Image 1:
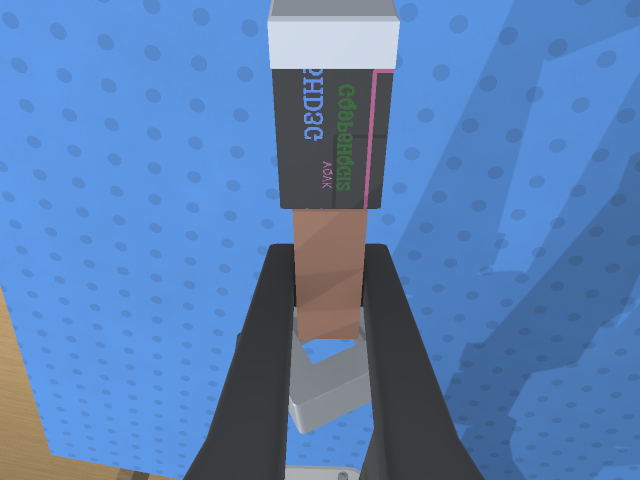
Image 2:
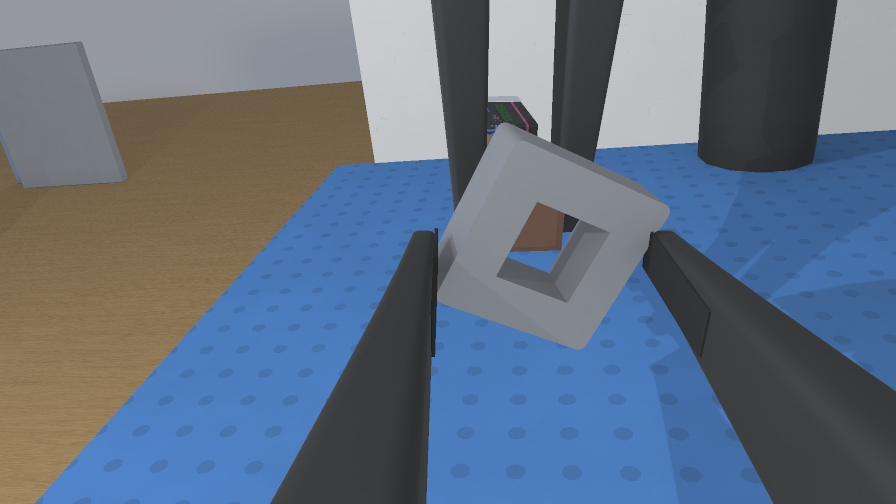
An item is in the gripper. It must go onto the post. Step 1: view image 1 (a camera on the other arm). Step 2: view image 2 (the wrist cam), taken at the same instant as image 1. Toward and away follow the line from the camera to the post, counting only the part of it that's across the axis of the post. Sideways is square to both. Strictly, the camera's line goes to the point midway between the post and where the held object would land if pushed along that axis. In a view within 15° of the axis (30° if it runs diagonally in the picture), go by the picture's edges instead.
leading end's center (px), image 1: (327, 329)
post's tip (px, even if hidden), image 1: (327, 320)
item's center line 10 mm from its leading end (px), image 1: (330, 350)
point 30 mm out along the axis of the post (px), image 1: (326, 383)
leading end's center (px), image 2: (534, 227)
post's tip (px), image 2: (531, 223)
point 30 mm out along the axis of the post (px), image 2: (562, 289)
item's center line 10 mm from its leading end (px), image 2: (547, 247)
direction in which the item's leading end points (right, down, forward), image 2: [-0.16, -0.43, 0.89]
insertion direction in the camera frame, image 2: [-0.06, -0.43, 0.90]
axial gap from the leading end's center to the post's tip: 3.1 mm
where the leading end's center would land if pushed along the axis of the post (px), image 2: (531, 221)
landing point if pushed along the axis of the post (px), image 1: (327, 321)

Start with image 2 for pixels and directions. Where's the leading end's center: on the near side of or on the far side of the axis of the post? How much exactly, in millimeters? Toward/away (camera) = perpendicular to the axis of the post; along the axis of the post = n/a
near side, 0.3 mm

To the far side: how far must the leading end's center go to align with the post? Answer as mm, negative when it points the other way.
0.3

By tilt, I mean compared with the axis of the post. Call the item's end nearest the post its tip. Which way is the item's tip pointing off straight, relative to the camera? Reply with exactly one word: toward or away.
toward

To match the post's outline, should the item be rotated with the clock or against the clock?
against

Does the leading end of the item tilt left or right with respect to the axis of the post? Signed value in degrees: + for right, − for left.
-4.6

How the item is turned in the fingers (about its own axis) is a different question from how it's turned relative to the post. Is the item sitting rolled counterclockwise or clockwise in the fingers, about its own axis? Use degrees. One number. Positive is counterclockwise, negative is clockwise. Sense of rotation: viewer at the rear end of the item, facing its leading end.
-25.8
